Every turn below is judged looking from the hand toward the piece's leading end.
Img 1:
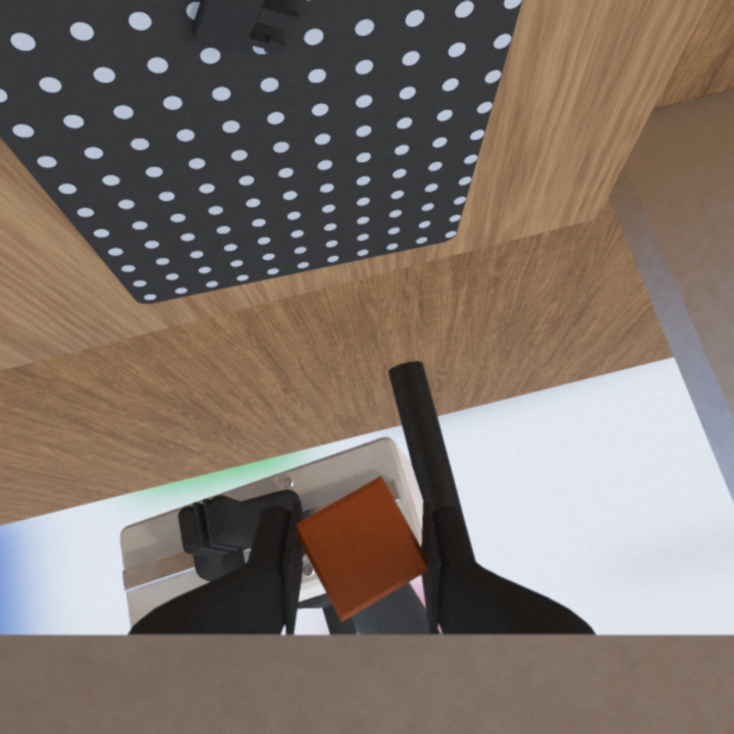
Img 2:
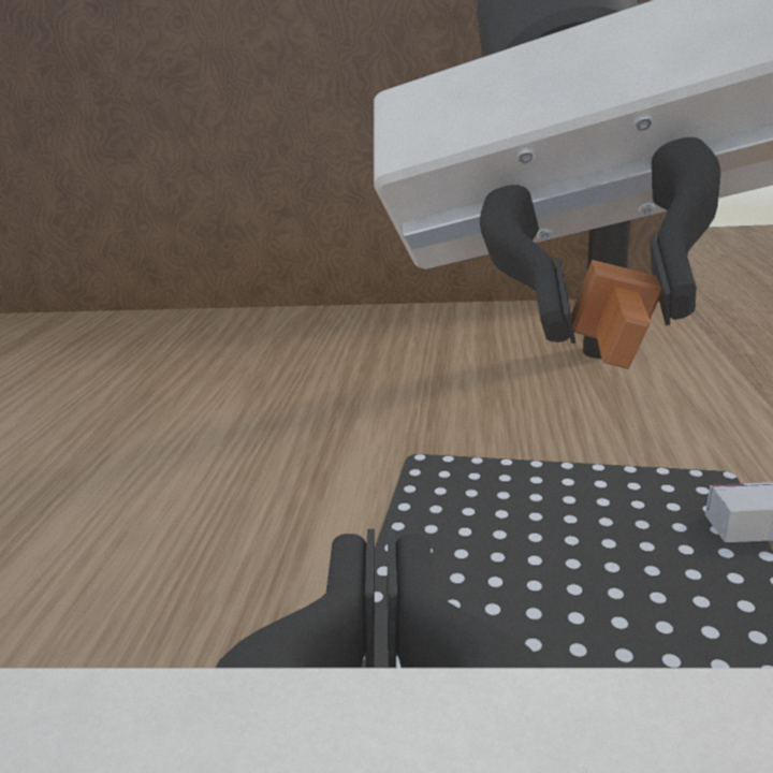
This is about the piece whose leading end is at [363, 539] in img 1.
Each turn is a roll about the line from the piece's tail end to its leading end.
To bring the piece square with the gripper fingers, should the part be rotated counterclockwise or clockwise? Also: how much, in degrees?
29 degrees clockwise

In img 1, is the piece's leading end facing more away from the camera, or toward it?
Away
